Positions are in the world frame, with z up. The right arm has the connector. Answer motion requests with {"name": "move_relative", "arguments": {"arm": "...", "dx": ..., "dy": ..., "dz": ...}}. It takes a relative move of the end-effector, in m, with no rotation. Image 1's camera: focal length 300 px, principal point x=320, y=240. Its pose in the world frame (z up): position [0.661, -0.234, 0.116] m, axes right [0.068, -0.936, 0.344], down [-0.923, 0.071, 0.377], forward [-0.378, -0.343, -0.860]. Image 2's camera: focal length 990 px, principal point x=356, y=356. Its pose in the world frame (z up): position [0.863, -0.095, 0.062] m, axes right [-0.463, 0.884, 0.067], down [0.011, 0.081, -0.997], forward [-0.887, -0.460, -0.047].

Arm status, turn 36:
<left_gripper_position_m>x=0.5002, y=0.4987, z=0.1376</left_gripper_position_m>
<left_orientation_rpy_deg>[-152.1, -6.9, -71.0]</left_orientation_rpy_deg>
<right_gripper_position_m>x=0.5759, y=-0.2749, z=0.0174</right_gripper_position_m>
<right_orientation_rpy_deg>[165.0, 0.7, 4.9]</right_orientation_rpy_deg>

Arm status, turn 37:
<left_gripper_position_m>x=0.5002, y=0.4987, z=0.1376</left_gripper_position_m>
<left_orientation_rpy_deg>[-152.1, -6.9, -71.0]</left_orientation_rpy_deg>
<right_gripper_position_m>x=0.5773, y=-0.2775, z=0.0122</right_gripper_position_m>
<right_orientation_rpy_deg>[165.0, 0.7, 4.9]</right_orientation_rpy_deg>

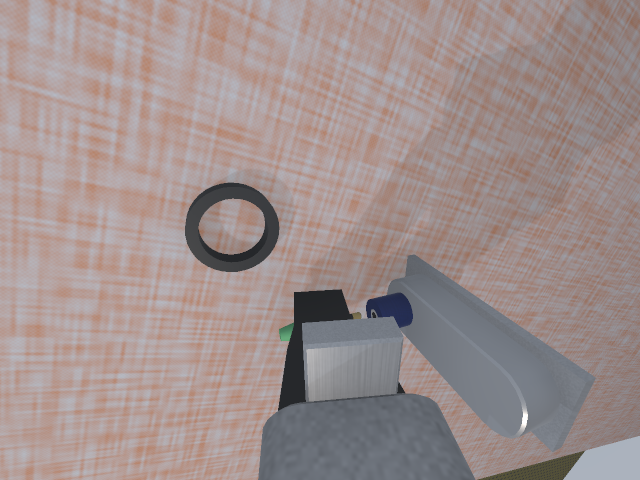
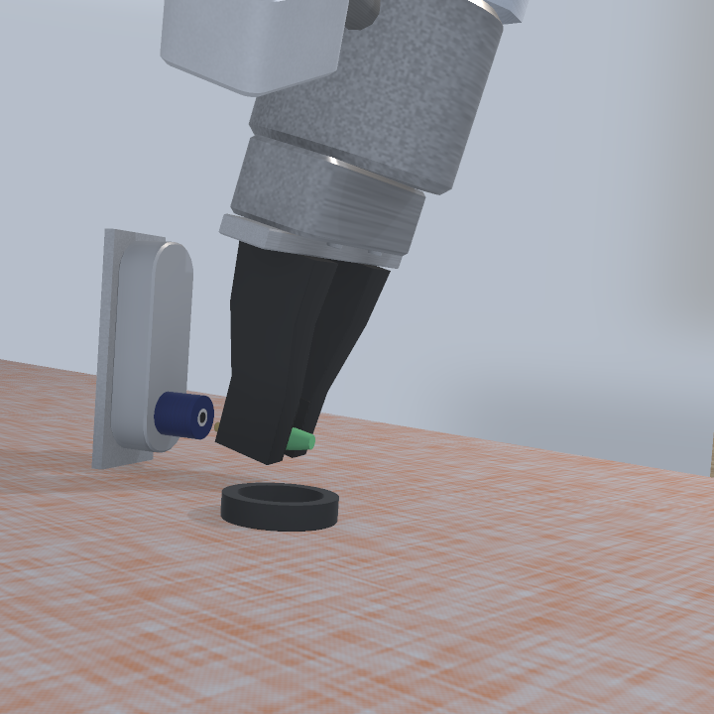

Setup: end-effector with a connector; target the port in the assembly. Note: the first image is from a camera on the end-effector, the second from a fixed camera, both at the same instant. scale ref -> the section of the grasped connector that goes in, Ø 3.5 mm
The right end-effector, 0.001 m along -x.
{"name": "move_relative", "arguments": {"arm": "right", "dx": -0.0010, "dy": 0.0000, "dz": 0.0000}}
